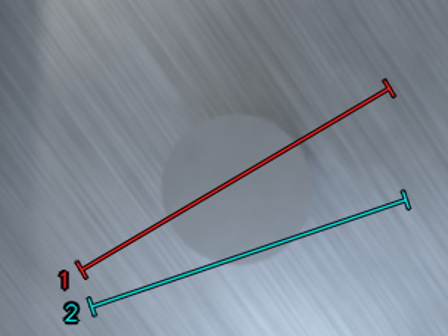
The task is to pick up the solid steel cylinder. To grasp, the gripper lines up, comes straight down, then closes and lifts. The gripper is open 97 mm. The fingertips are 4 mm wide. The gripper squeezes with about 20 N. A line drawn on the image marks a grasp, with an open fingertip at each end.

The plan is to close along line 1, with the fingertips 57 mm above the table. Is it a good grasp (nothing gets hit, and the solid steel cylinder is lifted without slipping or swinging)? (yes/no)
no
